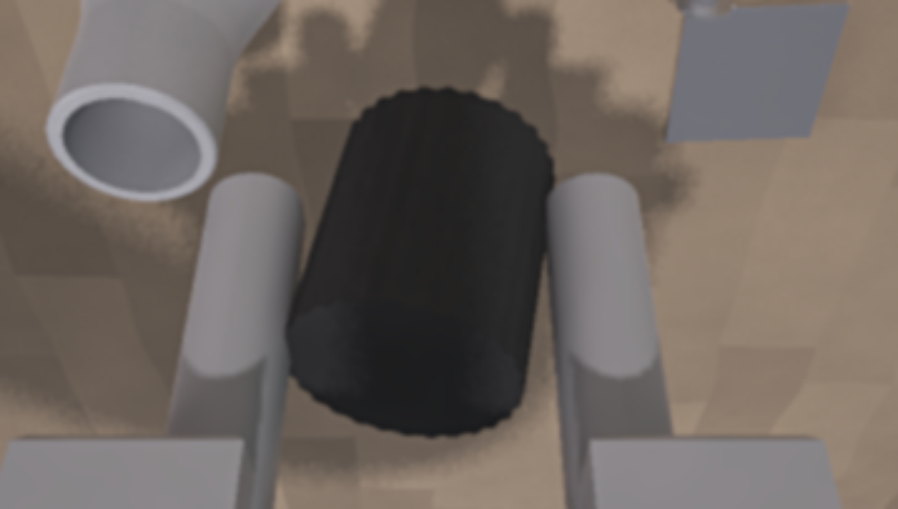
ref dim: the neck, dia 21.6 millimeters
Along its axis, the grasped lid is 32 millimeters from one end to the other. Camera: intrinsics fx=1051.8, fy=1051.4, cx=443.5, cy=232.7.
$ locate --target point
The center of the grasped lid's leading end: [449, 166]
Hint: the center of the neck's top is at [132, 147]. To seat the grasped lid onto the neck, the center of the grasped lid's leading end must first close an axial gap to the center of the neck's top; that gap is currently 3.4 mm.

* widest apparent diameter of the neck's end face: 166 px
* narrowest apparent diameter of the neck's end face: 106 px
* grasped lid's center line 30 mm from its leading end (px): [403, 362]
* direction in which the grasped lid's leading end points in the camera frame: [0.17, -0.76, 0.63]
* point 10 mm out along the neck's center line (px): [117, 206]
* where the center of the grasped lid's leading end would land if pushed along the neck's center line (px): [449, 146]
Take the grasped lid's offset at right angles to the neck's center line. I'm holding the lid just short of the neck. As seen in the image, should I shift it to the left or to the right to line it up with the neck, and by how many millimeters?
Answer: To the left, 40 mm
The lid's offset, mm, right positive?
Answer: 40 mm
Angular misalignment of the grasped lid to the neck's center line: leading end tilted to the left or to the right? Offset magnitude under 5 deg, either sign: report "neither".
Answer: right
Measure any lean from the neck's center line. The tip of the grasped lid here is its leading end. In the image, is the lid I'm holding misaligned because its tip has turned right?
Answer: Yes
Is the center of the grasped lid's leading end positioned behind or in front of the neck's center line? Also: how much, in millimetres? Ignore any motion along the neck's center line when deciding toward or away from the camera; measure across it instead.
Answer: in front, 8 mm
